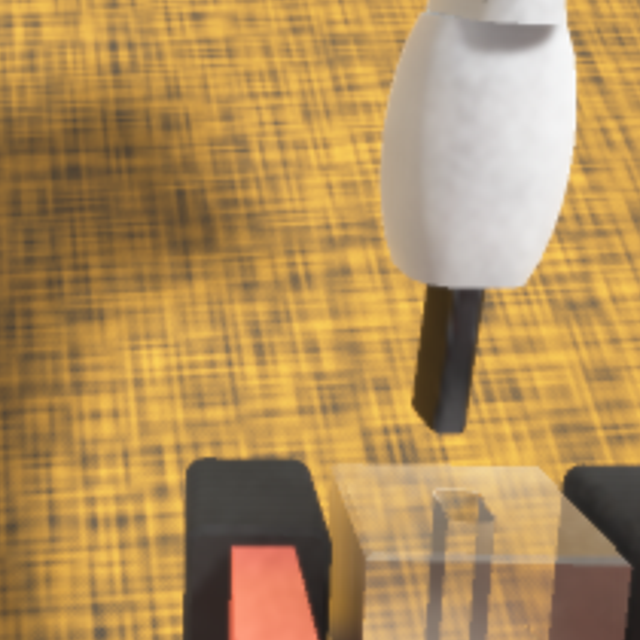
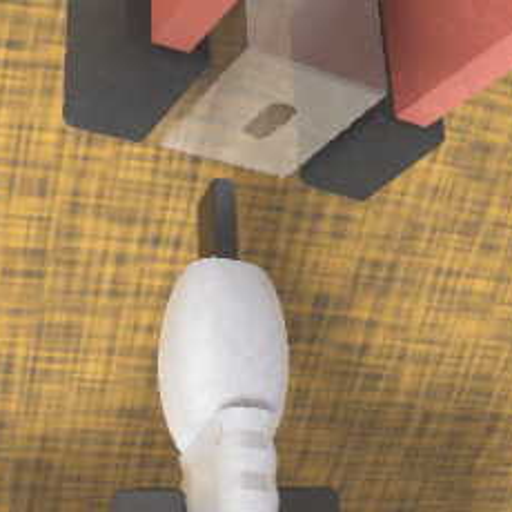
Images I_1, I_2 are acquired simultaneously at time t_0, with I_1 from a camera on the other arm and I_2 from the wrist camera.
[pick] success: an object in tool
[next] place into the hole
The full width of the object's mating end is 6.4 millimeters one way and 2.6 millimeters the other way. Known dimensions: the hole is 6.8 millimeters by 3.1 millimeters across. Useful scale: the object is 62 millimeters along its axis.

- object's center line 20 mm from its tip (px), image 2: [222, 355]
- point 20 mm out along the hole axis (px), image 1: [485, 205]
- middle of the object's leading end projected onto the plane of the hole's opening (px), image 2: [214, 170]
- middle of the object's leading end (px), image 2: [215, 194]
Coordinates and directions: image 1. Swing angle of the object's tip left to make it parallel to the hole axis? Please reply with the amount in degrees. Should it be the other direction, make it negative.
-4
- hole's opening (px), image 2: [269, 121]
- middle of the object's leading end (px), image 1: [437, 419]
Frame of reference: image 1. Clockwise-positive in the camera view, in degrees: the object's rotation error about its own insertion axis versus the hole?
-8°
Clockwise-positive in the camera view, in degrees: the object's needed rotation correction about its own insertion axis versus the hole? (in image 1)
8°
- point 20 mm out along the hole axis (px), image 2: [276, 298]
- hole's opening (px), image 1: [464, 504]
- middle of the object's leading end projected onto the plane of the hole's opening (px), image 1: [434, 457]
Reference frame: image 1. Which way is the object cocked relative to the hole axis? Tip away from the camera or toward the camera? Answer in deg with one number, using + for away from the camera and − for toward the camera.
6
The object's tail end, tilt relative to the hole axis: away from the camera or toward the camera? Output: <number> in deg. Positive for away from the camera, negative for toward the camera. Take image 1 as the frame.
-6
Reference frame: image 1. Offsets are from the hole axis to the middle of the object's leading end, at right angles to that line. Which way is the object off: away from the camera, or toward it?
away
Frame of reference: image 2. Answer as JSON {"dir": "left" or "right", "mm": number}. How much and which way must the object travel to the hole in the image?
{"dir": "right", "mm": 5.9}
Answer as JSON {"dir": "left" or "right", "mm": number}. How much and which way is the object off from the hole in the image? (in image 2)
{"dir": "left", "mm": 5.9}
